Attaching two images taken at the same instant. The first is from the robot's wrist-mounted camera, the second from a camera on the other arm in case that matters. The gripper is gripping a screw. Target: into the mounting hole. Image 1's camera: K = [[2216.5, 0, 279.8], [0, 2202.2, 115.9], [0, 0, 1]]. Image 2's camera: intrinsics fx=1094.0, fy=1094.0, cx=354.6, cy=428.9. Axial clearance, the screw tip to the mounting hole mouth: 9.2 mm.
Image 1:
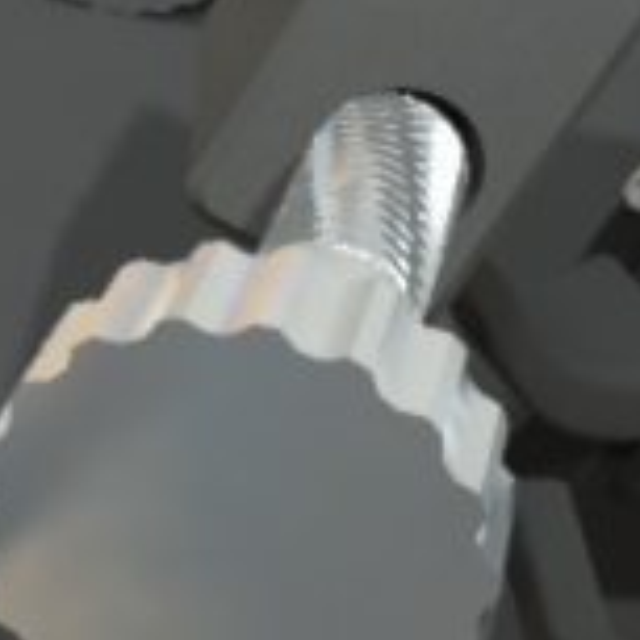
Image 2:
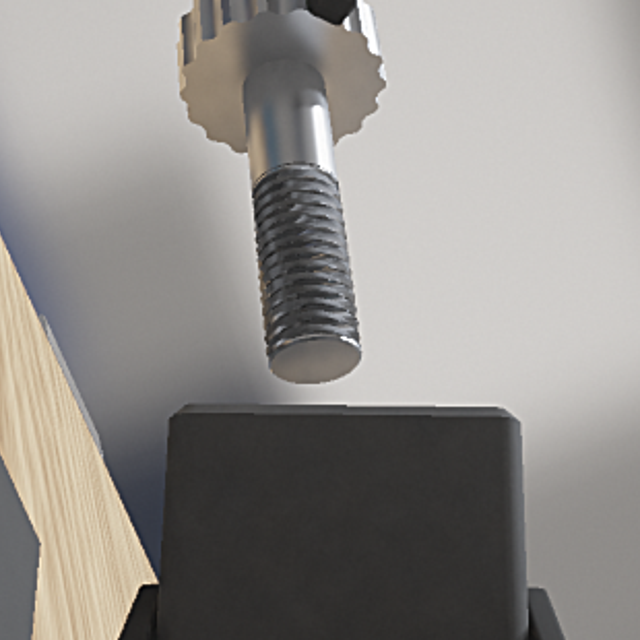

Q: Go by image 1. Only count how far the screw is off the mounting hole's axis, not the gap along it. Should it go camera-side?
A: No.
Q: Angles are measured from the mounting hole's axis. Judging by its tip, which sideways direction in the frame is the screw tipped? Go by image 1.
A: Right
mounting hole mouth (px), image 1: (400, 166)
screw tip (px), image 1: (390, 163)
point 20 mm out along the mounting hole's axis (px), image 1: (414, 276)
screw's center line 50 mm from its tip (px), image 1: (239, 528)
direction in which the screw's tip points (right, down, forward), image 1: [0.21, -0.38, 0.90]
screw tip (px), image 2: (315, 362)
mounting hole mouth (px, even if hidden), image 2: (288, 427)
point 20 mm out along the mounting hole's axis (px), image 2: (292, 270)
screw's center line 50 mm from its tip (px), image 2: (280, 57)
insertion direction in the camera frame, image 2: [-0.01, 0.96, -0.28]
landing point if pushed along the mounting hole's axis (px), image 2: (313, 435)
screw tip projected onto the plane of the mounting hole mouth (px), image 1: (385, 118)
